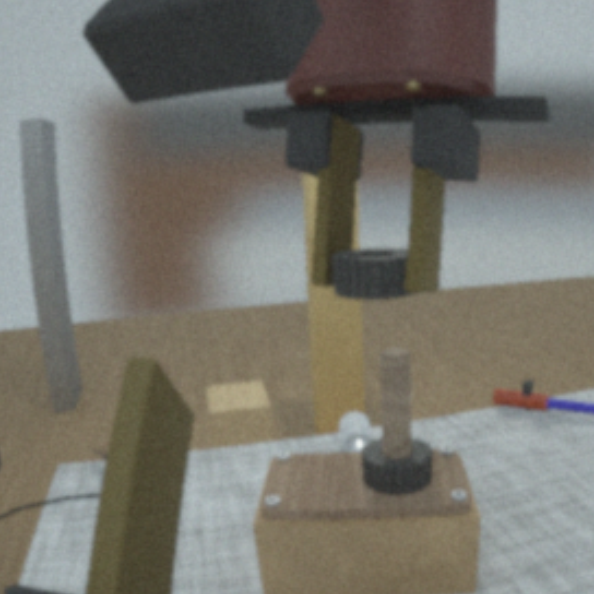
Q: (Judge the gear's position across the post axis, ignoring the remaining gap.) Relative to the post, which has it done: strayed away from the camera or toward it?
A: toward
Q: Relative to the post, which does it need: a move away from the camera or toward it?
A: away
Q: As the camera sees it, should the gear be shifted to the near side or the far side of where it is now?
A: the far side
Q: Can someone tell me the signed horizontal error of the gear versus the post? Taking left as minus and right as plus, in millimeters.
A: -6.8 mm
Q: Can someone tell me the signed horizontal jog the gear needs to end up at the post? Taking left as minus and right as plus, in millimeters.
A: +6.8 mm
